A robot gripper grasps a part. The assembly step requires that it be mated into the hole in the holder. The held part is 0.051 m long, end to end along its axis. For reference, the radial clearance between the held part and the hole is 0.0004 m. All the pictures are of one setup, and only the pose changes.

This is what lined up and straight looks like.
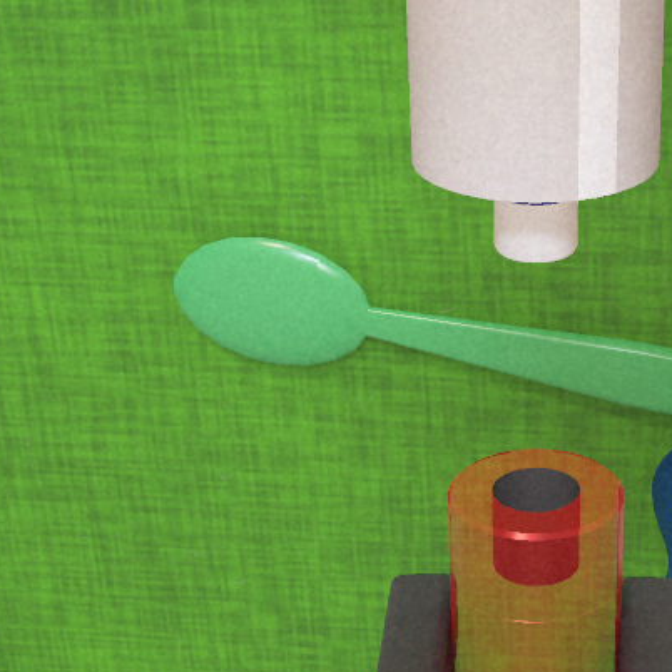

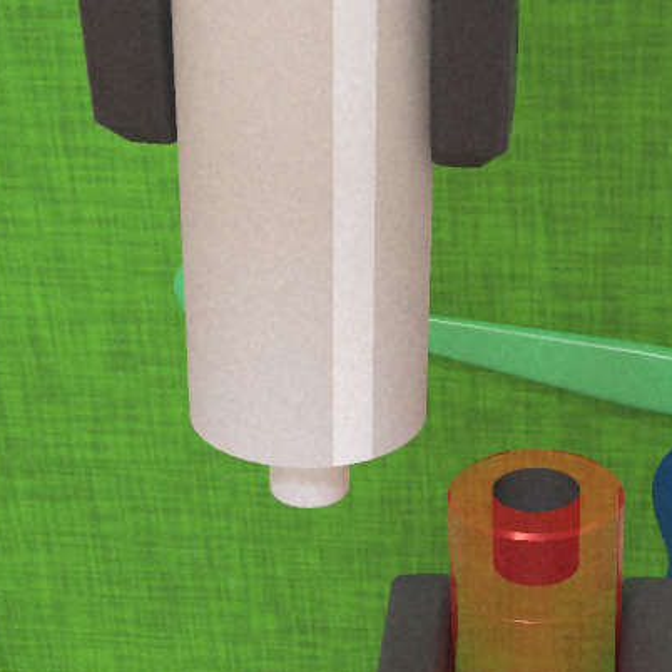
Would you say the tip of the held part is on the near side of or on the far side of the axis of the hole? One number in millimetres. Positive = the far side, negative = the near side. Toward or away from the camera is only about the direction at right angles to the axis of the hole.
-0.7
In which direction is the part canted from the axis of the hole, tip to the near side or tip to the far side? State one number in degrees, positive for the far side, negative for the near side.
0

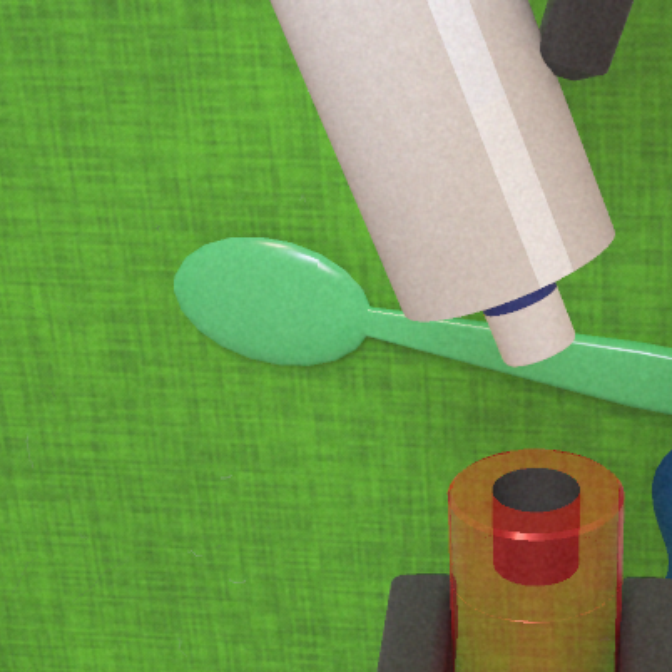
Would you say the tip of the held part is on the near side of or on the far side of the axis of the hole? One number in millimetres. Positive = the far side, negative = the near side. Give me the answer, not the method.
5.6
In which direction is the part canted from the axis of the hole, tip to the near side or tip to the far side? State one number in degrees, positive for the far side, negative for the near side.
-8

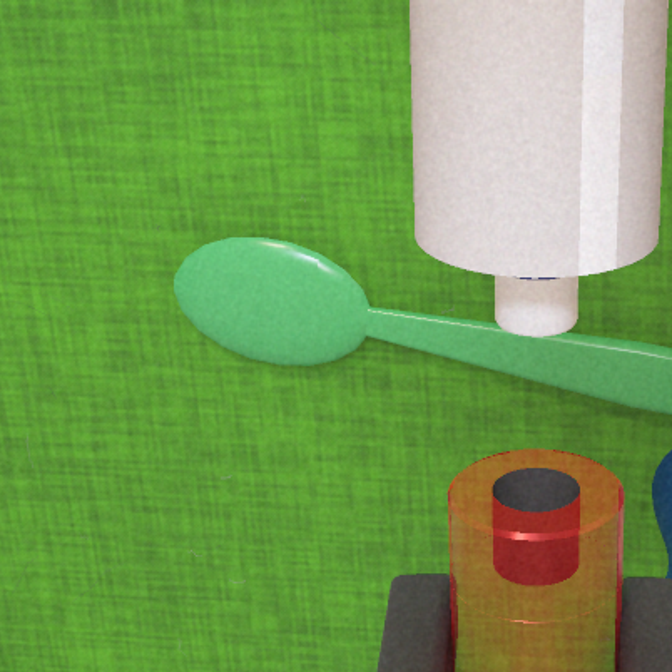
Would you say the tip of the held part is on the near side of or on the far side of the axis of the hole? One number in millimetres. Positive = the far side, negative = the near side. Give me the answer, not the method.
-1.3
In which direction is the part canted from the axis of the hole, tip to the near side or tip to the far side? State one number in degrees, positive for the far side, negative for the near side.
-2

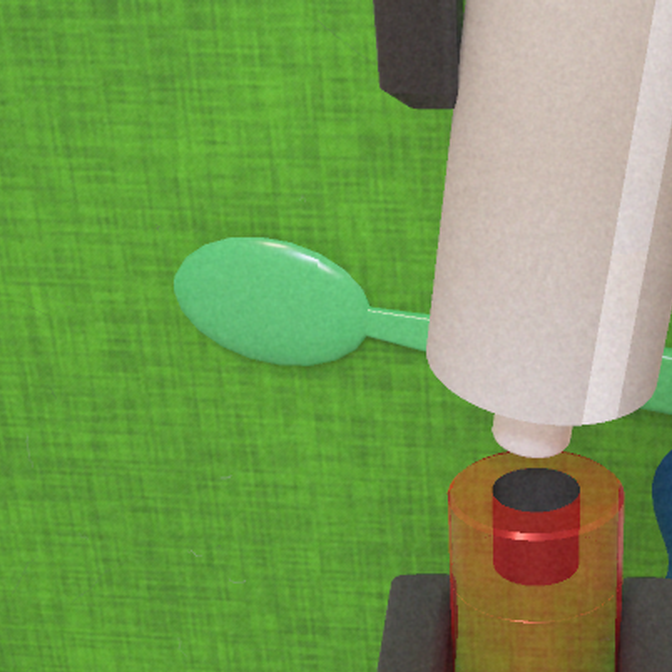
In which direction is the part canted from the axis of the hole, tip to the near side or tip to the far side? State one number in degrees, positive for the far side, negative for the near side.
4

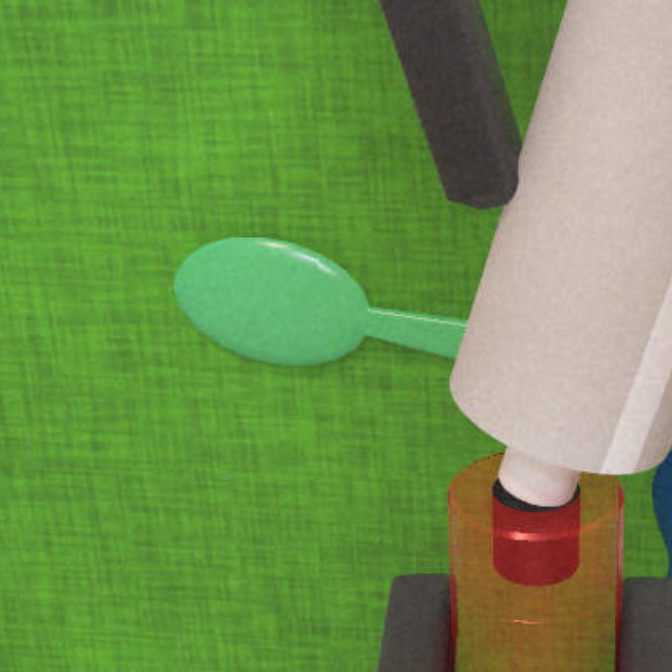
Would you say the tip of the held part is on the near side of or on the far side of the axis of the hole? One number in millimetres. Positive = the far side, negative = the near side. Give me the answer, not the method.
-1.2
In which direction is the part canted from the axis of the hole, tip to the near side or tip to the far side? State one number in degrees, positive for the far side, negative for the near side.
-1

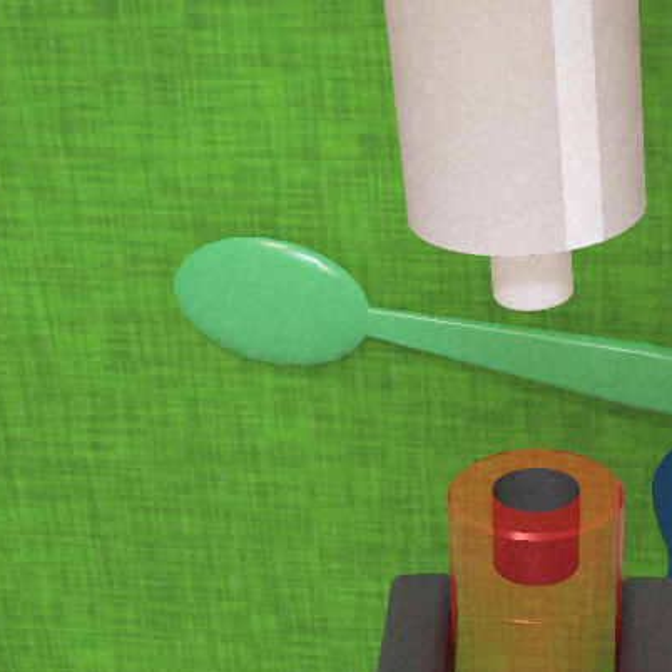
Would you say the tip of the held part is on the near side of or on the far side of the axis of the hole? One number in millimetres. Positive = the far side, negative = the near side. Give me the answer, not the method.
2.6
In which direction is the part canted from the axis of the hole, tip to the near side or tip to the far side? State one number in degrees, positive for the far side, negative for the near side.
0

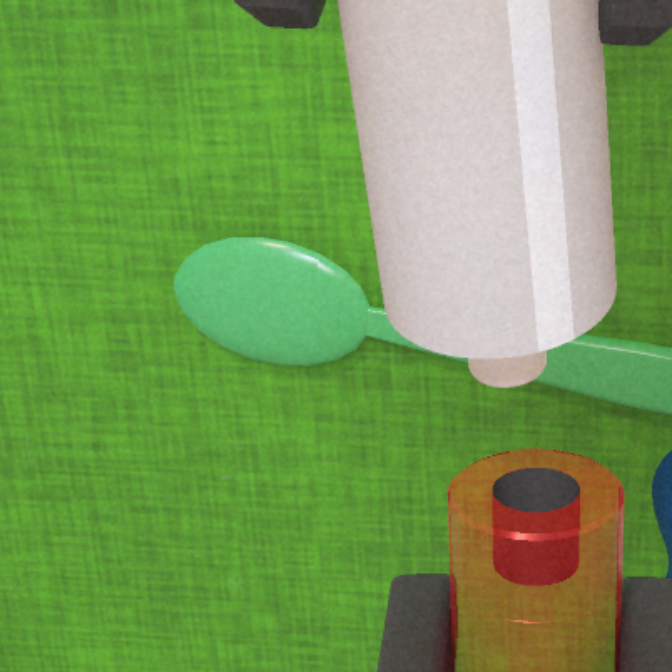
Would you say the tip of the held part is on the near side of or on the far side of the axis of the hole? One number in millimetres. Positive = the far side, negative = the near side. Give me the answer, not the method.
3.6
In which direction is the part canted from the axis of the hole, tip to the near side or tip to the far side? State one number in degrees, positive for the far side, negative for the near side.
9
